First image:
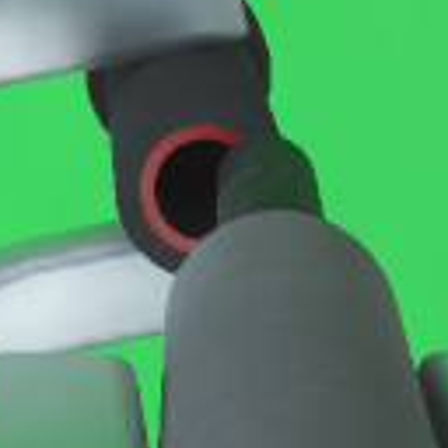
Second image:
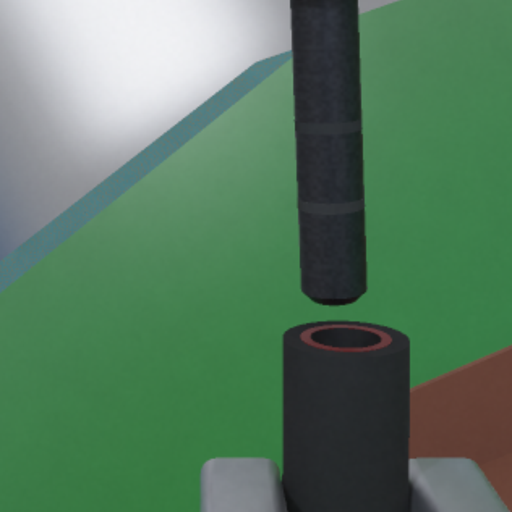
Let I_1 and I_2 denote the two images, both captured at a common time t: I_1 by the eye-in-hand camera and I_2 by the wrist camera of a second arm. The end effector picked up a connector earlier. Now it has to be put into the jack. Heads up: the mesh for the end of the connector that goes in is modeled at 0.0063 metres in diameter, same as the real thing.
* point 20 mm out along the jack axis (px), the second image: (346, 123)
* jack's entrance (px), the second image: (345, 338)
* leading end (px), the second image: (334, 298)
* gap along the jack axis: 0.27 cm
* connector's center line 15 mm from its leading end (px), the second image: (329, 144)

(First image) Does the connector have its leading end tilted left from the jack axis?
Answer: no

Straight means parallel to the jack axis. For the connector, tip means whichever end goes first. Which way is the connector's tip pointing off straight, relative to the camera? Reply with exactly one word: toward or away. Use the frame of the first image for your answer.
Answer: away

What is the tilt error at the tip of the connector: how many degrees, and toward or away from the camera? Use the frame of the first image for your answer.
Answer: 2.8° away from the camera
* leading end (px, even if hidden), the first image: (266, 181)
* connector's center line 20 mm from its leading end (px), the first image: (276, 272)

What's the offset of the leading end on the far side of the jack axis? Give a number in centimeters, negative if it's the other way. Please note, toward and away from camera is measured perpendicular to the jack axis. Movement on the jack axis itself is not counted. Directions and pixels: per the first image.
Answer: -0.03

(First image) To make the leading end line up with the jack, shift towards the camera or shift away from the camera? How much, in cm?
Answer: 0.03 cm away
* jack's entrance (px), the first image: (204, 189)
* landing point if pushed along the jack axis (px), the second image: (334, 326)
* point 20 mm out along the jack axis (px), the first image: (228, 292)
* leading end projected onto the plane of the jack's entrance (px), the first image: (262, 169)
